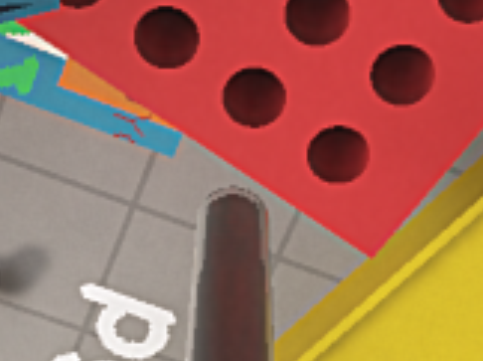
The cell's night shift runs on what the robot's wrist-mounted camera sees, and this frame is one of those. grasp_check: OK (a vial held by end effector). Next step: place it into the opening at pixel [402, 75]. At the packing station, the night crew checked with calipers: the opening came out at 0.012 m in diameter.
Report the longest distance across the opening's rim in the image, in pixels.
66

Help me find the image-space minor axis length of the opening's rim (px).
61

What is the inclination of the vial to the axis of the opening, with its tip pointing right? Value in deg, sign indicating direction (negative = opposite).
-1

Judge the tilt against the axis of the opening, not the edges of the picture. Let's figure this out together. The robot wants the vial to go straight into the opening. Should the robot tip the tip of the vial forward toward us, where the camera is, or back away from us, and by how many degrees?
Forward toward us, 2 degrees.

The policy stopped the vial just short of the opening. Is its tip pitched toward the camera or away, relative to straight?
Its tip is pitched away from the camera.

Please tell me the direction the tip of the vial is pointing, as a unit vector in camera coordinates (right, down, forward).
[-0.01, -0.42, 0.91]

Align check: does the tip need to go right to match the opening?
yes

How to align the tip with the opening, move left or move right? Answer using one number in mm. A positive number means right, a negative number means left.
30

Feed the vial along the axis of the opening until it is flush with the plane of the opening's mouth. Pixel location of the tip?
[242, 77]

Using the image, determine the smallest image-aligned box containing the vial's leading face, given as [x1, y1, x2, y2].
[200, 187, 265, 247]

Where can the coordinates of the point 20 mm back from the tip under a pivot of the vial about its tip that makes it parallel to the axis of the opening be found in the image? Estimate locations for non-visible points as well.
[229, 281]

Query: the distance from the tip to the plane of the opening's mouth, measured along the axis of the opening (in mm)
61

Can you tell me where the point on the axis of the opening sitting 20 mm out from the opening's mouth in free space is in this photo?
[411, 114]

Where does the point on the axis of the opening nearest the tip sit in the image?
[436, 215]

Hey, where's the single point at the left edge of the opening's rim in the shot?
[370, 78]

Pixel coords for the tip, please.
[233, 218]

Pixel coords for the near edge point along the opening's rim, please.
[400, 44]
